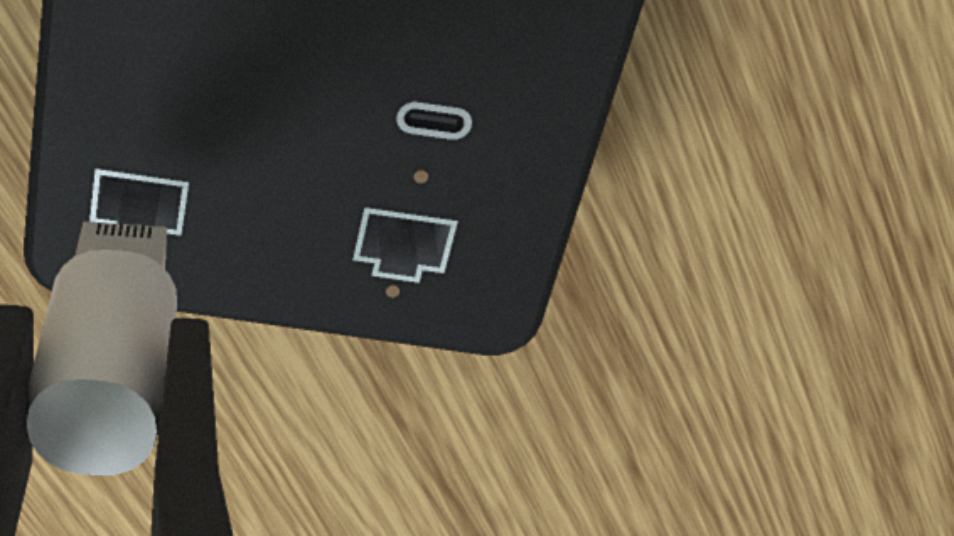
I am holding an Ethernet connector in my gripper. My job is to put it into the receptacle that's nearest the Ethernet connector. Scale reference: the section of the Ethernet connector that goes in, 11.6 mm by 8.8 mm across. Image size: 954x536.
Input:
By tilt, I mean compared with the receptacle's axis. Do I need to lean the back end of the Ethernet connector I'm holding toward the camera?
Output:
No.

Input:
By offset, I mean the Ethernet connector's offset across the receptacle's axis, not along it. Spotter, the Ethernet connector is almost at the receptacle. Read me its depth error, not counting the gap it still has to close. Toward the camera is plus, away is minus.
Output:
+2 mm

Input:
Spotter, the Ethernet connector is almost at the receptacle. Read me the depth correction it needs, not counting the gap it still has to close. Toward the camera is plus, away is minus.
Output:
-2 mm

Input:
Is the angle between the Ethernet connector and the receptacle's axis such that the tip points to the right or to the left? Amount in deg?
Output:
0°

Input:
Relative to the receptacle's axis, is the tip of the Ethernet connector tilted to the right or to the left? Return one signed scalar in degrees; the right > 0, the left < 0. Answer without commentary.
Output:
0
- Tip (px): [124, 244]
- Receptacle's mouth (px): [138, 202]
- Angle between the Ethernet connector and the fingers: 0°
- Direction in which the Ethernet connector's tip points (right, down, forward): [0.06, -0.54, 0.84]

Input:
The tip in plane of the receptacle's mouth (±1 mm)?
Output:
No
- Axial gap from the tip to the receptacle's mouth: 17 mm
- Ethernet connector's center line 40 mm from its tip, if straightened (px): [92, 409]
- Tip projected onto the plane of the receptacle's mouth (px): [135, 190]
